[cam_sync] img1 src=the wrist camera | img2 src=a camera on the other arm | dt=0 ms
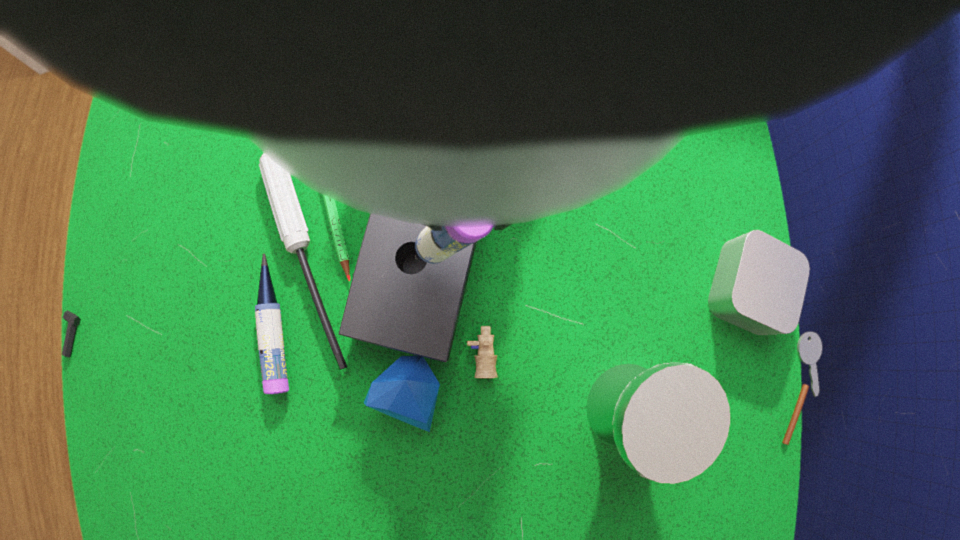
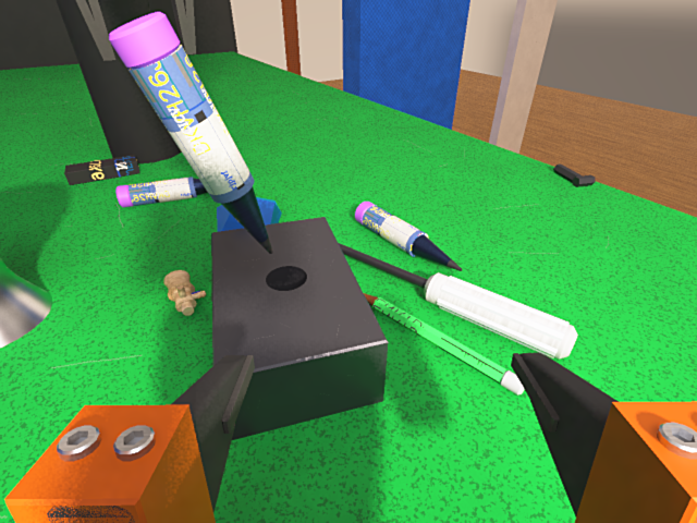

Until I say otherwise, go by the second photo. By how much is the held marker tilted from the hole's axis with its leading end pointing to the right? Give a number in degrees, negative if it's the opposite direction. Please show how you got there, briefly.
Leading end at [271, 252]
50 mm back along its center line: [211, 152]
If it were straight, that would be at [255, 137]
The difference has a component of 44.5 px to the left
At about 2.9 px/mm, that's 44.5 / 2.9 = 15.3 mm
Its tail end leans asin(15.3 / 50) = 18° that way, so its leading end points to the right
Answer: 18
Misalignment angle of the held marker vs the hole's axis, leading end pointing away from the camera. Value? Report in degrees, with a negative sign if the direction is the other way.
6
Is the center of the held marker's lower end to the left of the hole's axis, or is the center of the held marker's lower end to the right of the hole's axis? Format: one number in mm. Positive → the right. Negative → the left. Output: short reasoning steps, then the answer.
Leading end at [271, 252], hole at [286, 277]
Gap along the axis ≈ 13.9 mm
Pushed straight in, it lands at [274, 278]
Its miss has a component of 11.7 px to the left
Scale that way ≈ 2.24 px/mm
Offset = 11.7 / 2.24 = 5.2 mm
Answer: -5.2
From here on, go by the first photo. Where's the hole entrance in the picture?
[411, 257]
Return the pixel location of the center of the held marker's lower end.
[416, 258]
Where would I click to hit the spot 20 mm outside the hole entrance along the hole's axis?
[406, 251]
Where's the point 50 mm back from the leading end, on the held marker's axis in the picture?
[442, 238]
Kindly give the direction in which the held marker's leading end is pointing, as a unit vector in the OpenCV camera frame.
[-0.34, 0.14, 0.93]
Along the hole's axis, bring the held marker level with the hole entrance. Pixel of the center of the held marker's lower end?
[419, 262]
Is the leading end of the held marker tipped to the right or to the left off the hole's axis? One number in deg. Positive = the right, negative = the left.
-19
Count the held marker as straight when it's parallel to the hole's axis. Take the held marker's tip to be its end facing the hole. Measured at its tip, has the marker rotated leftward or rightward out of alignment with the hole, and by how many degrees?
Leftward, 19°
